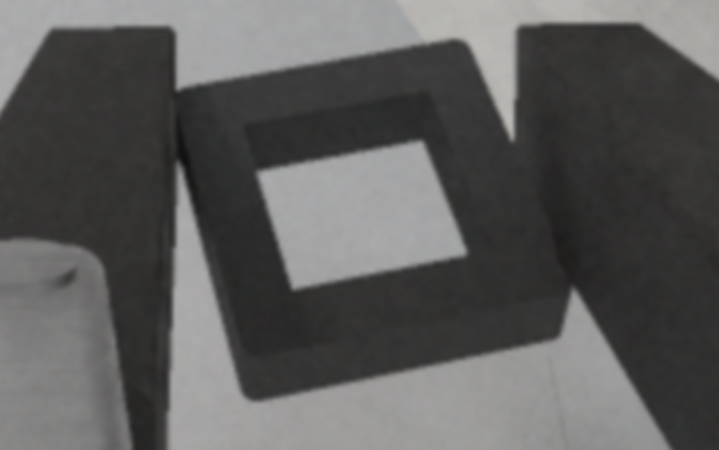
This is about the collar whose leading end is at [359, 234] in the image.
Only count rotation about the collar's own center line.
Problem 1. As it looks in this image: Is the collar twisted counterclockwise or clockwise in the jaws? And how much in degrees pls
12° counterclockwise

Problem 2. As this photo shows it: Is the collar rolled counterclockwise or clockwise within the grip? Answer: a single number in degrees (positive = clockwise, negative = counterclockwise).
-12

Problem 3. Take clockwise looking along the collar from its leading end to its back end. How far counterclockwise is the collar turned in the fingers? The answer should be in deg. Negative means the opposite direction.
-12

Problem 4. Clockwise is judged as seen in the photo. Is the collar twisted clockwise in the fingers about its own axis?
no
